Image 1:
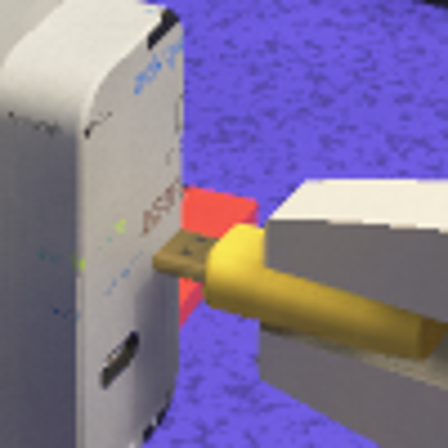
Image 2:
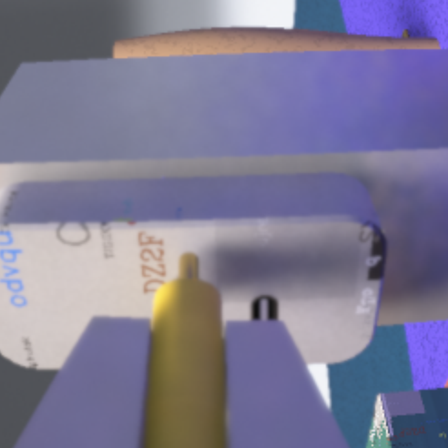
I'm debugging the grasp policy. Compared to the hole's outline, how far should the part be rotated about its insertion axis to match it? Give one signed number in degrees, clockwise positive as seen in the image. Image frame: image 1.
-4°
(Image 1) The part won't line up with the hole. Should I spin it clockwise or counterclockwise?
Spin it 4° counterclockwise.
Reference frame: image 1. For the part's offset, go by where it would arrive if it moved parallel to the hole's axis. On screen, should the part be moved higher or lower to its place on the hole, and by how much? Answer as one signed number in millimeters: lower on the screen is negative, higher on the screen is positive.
-13 mm
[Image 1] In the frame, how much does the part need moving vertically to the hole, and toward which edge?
13 mm, toward the bottom edge
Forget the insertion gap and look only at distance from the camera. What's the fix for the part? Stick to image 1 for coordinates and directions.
Move it toward the camera.
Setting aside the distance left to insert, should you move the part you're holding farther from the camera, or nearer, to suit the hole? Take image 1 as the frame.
Nearer
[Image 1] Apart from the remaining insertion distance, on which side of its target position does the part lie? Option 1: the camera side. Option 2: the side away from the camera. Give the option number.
2
